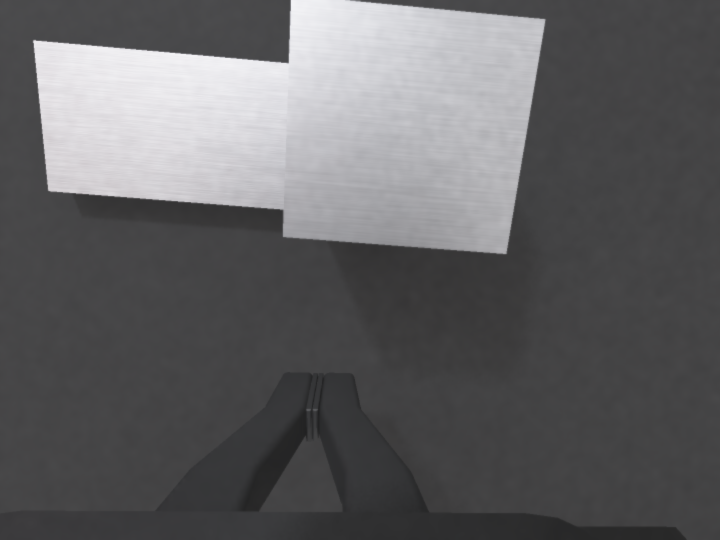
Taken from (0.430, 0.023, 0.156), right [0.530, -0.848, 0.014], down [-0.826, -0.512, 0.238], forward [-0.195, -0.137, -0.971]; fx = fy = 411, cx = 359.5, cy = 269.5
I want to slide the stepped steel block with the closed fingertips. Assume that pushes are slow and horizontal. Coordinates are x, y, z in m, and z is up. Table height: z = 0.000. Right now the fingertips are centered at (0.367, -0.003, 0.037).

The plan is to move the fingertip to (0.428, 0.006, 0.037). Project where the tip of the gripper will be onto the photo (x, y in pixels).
(398, 207)

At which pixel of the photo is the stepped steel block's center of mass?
(336, 140)

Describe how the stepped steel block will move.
It slides, and turns counterclockwise by about 10° (seen from above).

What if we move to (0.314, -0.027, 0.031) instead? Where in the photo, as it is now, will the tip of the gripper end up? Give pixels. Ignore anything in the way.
(301, 517)
